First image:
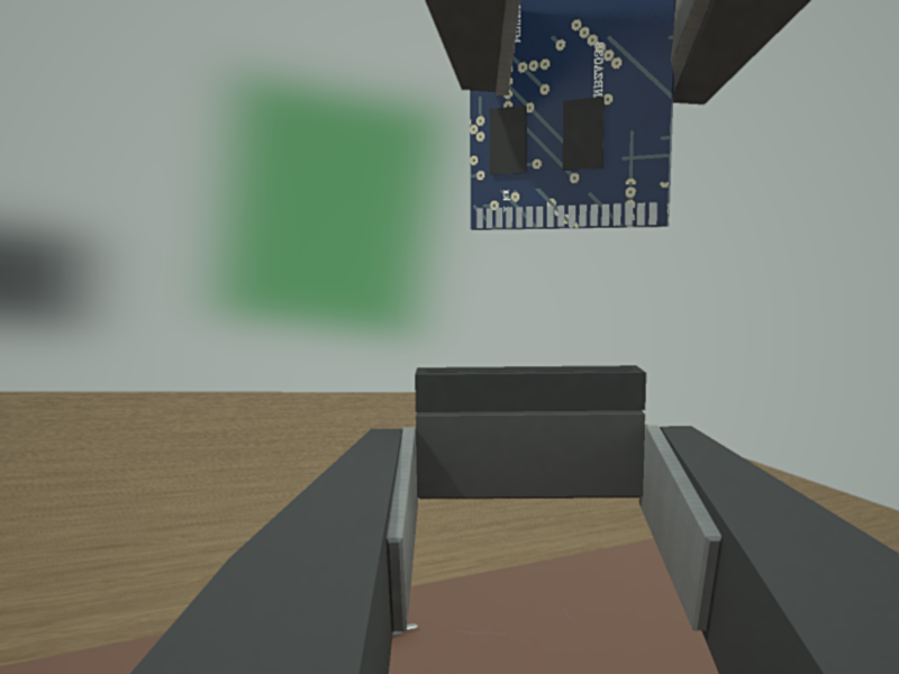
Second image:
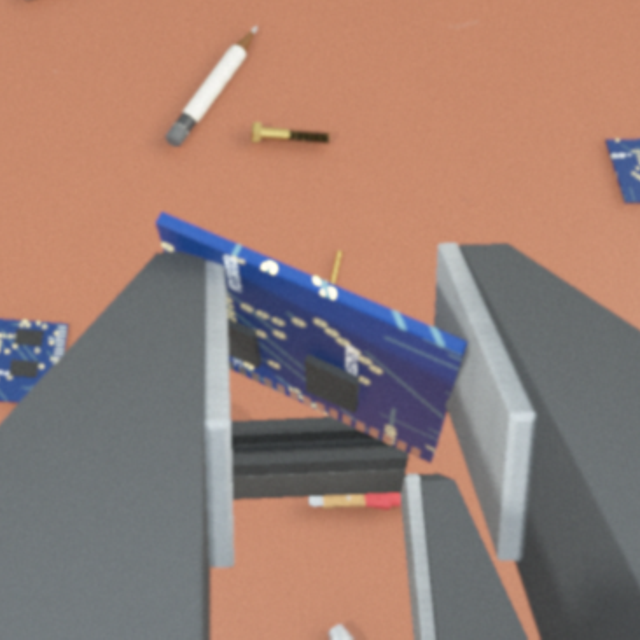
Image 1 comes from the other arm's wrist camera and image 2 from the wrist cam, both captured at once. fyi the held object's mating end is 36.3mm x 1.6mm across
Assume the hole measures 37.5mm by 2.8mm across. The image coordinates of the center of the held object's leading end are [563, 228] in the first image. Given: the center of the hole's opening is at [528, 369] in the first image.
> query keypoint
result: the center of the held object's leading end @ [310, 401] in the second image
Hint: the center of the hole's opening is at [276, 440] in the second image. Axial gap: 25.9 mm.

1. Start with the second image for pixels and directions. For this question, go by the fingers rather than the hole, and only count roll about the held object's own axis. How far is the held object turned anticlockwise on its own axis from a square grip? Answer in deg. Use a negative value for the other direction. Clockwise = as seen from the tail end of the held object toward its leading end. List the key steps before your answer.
Across its leading end, its midline runs from [197, 348] to [433, 458]
Square in the fingers, that would run from [182, 407] to [440, 395]
So it's rolled about 28° clockwise
=> -28
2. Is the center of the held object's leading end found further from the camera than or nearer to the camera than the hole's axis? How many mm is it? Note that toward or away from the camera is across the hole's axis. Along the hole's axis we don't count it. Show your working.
The second image: leading end at [310, 401], hole at [276, 440]
The first image: leading end at [563, 228], hole at [528, 369]
Let g be the gap along the axis, d the offset away from the second image's camera, and s the offset to the right in the second image
s ≈ 5.8 mm
In the second image it looks 4.6 mm out along the axis: 0.27 g + 0.96 d - 0.06 s = 4.6
In the first image it looks 25.1 mm out along the axis: 0.98 g + 0.19 d + 0.03 s = 25.1
Solving: g = 25.8 mm, d = -2.1 mm
=> 2.1 mm nearer
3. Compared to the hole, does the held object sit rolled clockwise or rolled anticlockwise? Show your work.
Across its leading end, its midline runs from [197, 348] to [433, 458]
Matched to the hole, that would run from [182, 407] to [440, 395]
So it's rolled about 28° clockwise
=> clockwise
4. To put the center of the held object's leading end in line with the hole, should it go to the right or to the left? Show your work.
Leading end at [310, 401], hole at [276, 440]
Gap along the axis ≈ 25.9 mm
Pushed straight in, it lands at [313, 451]
Its miss has a component of 35.8 px to the right
Scale that way ≈ 6.18 px/mm
Offset = 35.8 / 6.18 = 5.8 mm
=> left
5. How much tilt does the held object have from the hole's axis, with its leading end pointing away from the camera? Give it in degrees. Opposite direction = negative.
0
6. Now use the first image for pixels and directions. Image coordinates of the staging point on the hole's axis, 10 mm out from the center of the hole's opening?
[528, 316]
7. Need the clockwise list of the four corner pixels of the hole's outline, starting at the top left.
[428, 369], [627, 367], [631, 370], [427, 372]
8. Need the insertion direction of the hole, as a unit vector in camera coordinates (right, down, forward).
[0.01, 0.99, 0.14]
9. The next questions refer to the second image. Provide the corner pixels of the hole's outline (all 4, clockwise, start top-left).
[162, 437], [391, 427], [393, 444], [161, 454]
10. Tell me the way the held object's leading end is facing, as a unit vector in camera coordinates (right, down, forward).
[0.10, 0.54, 0.84]
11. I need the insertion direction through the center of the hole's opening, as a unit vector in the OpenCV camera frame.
[0.10, 0.54, 0.84]
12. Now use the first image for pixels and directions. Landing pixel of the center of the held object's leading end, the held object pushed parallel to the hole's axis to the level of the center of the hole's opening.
[561, 371]
